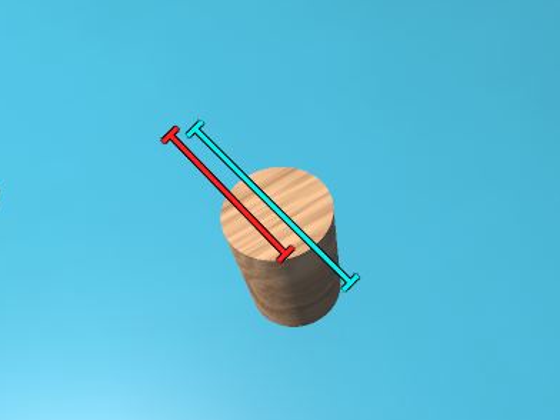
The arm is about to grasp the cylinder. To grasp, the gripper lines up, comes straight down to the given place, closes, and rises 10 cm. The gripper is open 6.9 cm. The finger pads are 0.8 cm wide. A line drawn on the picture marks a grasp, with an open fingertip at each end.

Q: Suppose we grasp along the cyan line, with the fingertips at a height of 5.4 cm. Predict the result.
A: The fingers miss it, and close on air.
